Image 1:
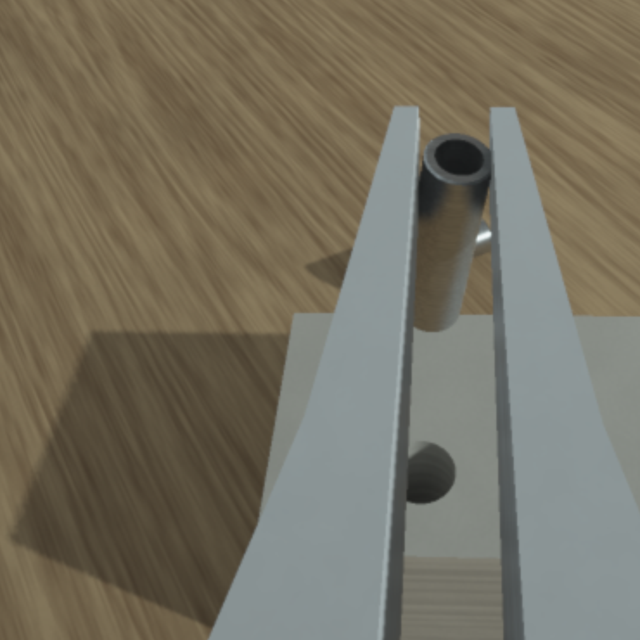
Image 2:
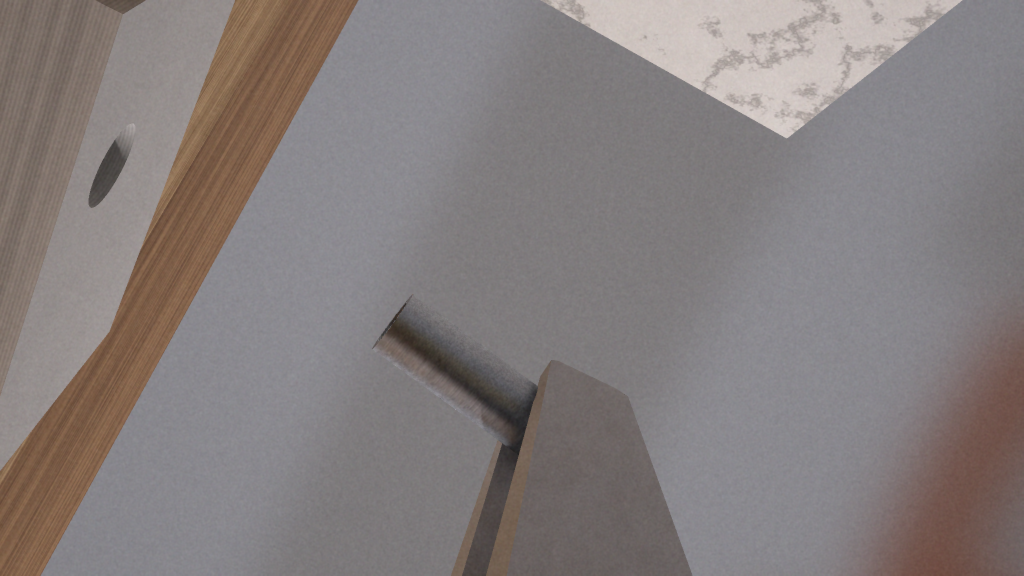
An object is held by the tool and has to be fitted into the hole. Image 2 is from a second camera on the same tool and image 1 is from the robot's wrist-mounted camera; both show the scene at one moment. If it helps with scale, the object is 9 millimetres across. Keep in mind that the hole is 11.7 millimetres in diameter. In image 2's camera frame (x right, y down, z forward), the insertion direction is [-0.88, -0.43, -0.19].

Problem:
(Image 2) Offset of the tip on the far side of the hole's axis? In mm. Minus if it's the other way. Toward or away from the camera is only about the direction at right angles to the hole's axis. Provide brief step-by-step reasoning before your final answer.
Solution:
Image 2: tip at (392, 321), hole at (112, 165)
Image 1: tip at (429, 305), hole at (420, 471)
Let g be the gap along the axis, d the offset away from image 2's camera, and s the offset downward in image 2
s ≈ 2.6 mm
In image 2 it looks 38.8 mm out along the axis: 0.98 g + 0.21 d = 38.8
In image 1 it looks 1.8 mm across the axis (right is positive): 0.57 d + 0.82 s = 1.8
Solving: g = 39.7 mm, d = -0.6 mm
Answer: -0.6
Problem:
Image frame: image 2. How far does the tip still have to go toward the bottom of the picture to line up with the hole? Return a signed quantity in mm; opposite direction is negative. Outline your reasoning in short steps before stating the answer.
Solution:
Tip at (392, 321), hole at (112, 165)
Gap along the axis ≈ 39.8 mm
Pushed straight in, it lands at (102, 184)
Its miss has a component of 21.0 px toward the bottom of the picture
Scale that way ≈ 8.08 px/mm
Offset = 21.0 / 8.08 = 2.6 mm
Answer: -2.6
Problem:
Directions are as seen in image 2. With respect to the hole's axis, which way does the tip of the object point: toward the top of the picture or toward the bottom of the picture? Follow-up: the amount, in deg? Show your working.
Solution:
Tip at (392, 321)
20 mm back along its center line: (513, 409)
If it were straight, that would be at (525, 384)
The difference has a component of 27.9 px toward the bottom of the picture
At about 7.45 px/mm, that's 27.9 / 7.45 = 3.7 mm
Its rear end leans asin(3.7 / 20) = 11° that way, so its tip points toward the top of the picture
Answer: Up, 11°
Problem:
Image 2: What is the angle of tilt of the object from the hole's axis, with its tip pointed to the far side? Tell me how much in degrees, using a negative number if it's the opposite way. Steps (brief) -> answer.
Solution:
If it were straight, the object would be seen about 95° from end-on
It's seen about 93° from end-on
Its rear end leans 95 - 93 = 2° to the near side, so its tip points to the far side
Answer: 2
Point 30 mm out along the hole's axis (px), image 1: (417, 343)
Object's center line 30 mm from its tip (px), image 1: (458, 161)
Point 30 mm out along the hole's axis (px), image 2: (333, 271)
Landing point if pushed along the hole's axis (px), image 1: (431, 481)
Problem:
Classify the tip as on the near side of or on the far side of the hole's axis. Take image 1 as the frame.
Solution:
Near side
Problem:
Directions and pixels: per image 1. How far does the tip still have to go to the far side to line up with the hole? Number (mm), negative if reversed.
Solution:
1.9
